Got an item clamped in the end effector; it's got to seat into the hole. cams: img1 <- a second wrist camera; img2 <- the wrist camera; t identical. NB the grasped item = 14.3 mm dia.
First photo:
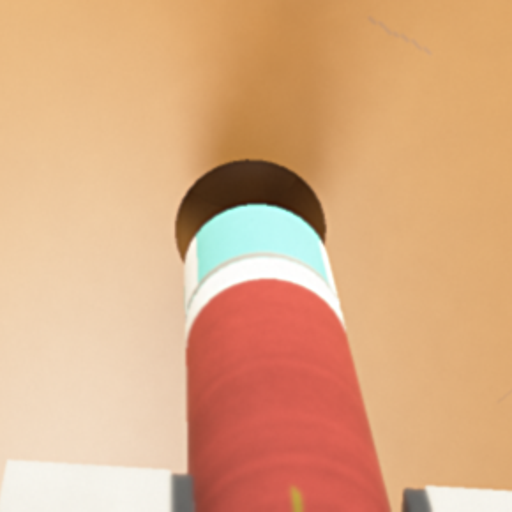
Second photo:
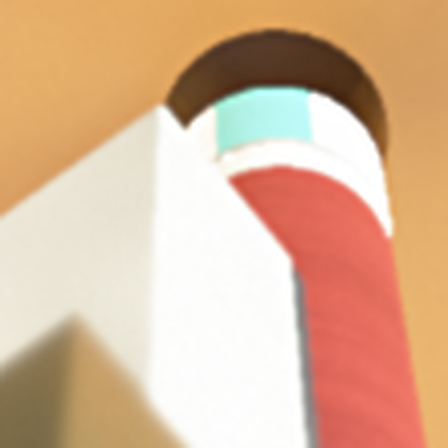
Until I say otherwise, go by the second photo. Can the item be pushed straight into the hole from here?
Yes. It's lined up and straight, so push it straight in.
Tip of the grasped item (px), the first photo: (256, 270)
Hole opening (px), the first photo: (250, 230)
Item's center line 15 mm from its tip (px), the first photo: (269, 368)
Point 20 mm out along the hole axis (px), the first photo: (266, 348)
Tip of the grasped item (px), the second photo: (273, 185)
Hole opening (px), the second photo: (273, 137)
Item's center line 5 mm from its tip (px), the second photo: (276, 216)
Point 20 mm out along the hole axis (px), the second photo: (281, 260)
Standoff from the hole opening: 8.0 mm
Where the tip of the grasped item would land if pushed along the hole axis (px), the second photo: (270, 139)
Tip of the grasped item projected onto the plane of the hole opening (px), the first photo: (250, 228)
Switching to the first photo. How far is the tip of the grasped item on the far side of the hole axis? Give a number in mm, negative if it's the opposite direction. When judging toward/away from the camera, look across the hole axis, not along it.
-0.2
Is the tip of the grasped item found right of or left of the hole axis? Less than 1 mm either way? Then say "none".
none
